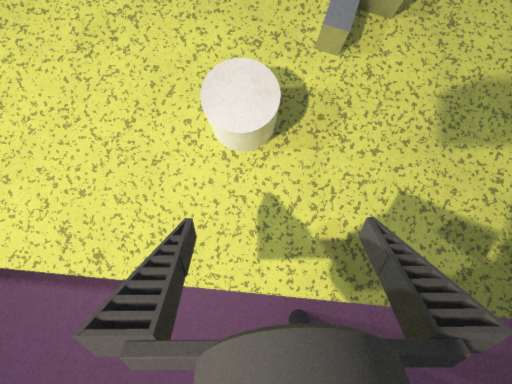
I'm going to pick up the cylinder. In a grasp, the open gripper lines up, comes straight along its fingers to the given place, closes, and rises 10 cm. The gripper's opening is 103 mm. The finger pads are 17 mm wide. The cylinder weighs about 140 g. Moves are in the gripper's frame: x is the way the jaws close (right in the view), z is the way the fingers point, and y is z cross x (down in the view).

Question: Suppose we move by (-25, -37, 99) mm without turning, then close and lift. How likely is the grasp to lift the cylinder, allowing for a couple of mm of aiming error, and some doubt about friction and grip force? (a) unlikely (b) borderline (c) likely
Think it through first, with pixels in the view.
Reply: Open fingertips: (181, 112) and (302, 111)
Their height above the table: 34 mm
Way in: clear.
The fingers overlap it by 28 mm from their tips.
Width at the pads: 62 mm
Once gripped, the pads press on it head-on.
Weight: about 140 g
Center of mass: (242, 109)
The pads can hold that.
Answer: c

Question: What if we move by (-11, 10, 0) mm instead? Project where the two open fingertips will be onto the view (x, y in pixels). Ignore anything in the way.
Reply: (181, 238) and (341, 237)

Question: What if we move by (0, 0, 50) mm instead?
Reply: (207, 180) and (338, 180)
